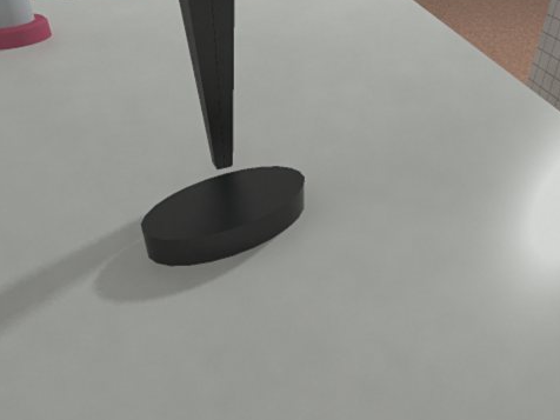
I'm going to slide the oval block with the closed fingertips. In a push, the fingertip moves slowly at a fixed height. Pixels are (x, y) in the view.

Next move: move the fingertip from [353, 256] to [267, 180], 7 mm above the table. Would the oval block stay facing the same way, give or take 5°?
No
